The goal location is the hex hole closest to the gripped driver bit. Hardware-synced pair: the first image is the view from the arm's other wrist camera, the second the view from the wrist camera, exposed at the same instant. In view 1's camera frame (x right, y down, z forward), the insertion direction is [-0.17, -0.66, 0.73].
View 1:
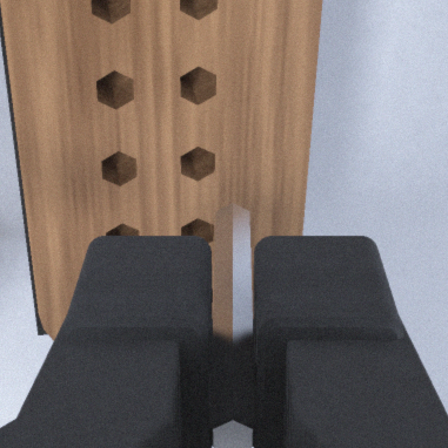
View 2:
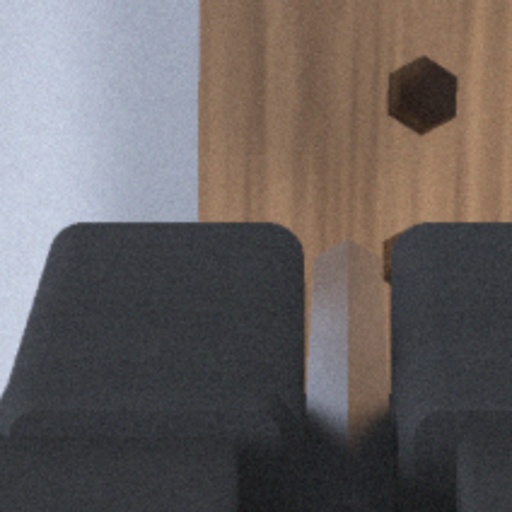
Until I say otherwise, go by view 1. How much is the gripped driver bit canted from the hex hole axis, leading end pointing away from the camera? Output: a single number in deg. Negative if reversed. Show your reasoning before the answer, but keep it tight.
Leading end at (232, 219)
30 mm back along its center line: (232, 402)
If it were straight, that would be at (296, 427)
The difference has a component of 36.0 px nearer to the camera
At about 9.04 px/mm, that's 36.0 / 9.04 = 4.0 mm
Its tail end leans asin(4.0 / 30) = 8° that way, so its leading end points further from the camera
Final answer: 8
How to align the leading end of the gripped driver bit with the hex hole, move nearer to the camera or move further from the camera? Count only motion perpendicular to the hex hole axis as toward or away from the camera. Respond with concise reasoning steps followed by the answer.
View 1: leading end at (232, 219), hex hole at (197, 164)
View 2: leading end at (347, 275), hex hole at (416, 262)
Let g be the gap along the axis, d the offset away from view 1's camera, and s the offset to the right in view 1
s ≈ 1.8 mm
In view 1 it looks 6.1 mm out along the axis: 0.52 g + 0.86 d - 0.01 s = 6.1
In view 2 it looks 2.6 mm out along the axis: 0.22 g - 0.62 d + 0.75 s = 2.6
Solving: g = 9.5 mm, d = 1.4 mm
Final answer: Nearer
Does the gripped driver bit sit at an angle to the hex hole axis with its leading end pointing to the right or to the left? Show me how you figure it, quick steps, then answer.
Leading end at (232, 219)
30 mm back along its center line: (232, 402)
If it were straight, that would be at (296, 427)
The difference has a component of 53.8 px to the left
At about 12.86 px/mm, that's 53.8 / 12.86 = 4.2 mm
Its tail end leans asin(4.2 / 30) = 8° that way, so its leading end points to the right
Final answer: Right
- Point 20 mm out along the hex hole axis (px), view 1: (229, 275)
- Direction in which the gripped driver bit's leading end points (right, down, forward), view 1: [0.00, -0.60, 0.80]
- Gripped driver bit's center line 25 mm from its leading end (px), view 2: (347, 455)
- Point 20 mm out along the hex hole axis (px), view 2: (355, 341)
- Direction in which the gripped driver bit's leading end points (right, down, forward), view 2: [0.00, -0.39, 0.92]
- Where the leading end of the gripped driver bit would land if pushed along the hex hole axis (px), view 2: (377, 243)
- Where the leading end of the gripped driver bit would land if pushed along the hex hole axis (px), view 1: (217, 170)
